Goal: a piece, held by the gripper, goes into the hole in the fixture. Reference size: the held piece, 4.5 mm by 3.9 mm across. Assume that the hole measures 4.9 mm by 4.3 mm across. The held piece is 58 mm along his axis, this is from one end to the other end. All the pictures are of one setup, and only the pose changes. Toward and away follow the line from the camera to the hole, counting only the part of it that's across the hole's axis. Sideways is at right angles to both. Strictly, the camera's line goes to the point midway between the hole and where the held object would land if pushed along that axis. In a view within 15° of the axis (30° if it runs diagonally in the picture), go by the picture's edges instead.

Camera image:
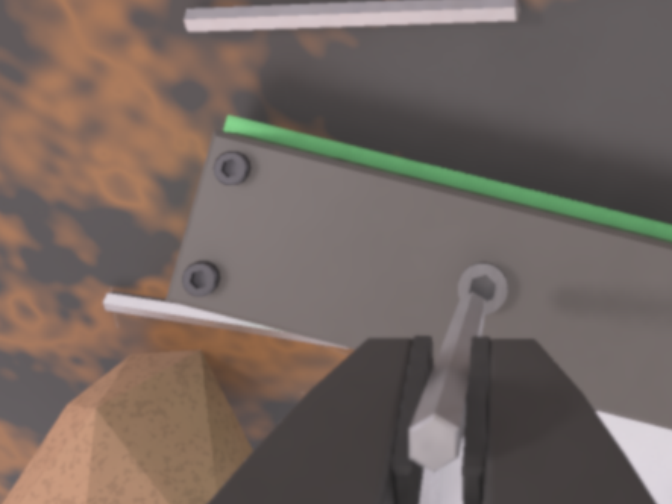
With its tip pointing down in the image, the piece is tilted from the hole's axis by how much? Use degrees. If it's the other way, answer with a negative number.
0

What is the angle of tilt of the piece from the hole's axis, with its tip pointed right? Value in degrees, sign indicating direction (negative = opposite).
0

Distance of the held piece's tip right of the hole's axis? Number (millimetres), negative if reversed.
-1.1

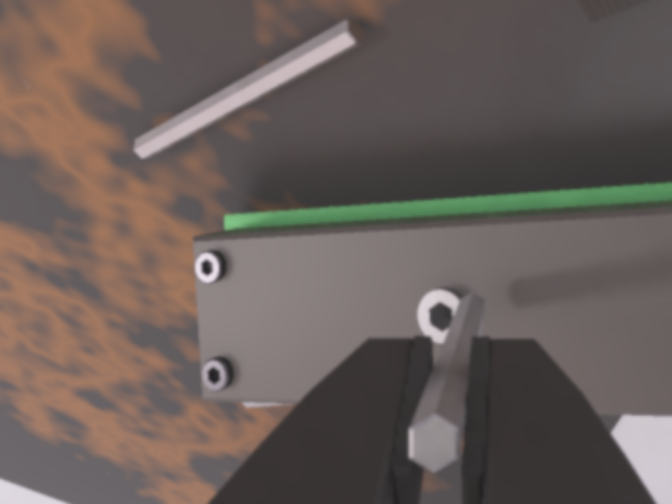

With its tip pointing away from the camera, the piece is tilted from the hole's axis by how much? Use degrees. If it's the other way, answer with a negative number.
20
